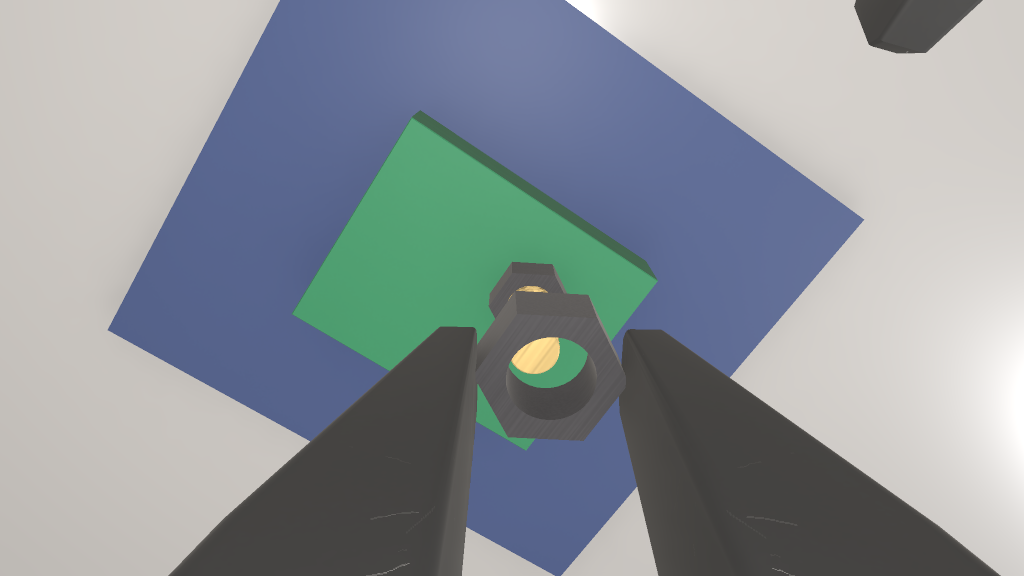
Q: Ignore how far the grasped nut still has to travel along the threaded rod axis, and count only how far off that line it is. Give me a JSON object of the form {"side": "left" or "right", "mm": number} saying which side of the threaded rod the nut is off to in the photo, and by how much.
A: {"side": "right", "mm": 2}

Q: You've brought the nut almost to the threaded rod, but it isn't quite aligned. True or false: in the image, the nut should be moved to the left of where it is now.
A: True

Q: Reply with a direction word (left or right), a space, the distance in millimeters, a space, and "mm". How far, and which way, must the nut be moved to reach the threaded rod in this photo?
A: left 2 mm

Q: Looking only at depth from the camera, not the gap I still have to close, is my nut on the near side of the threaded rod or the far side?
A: It's on the near side.
